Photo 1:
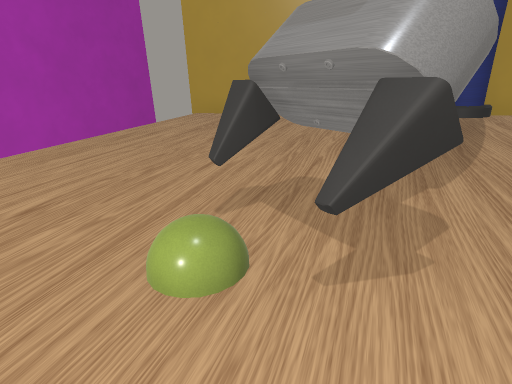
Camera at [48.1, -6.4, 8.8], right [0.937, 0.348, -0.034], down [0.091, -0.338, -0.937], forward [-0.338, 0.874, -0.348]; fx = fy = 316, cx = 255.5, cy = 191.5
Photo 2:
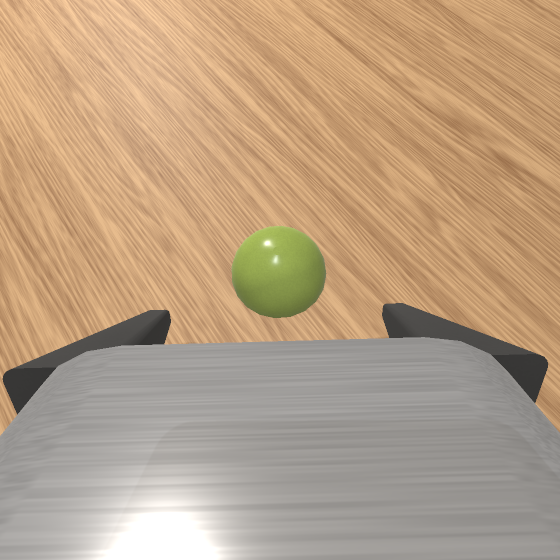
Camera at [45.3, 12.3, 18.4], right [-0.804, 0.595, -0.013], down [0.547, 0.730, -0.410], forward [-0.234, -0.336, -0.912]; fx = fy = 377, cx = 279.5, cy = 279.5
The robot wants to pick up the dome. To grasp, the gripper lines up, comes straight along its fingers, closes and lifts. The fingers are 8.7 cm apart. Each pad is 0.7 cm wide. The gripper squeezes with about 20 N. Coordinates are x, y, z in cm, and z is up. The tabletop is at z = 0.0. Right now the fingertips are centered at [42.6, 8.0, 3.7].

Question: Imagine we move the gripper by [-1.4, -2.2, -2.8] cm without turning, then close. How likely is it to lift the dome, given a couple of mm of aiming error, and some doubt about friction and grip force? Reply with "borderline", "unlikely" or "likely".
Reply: borderline

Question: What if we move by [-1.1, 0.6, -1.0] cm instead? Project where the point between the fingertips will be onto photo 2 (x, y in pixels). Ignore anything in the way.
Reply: [306, 317]

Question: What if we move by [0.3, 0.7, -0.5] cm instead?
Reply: [280, 335]

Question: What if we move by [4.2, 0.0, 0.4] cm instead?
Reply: [185, 373]
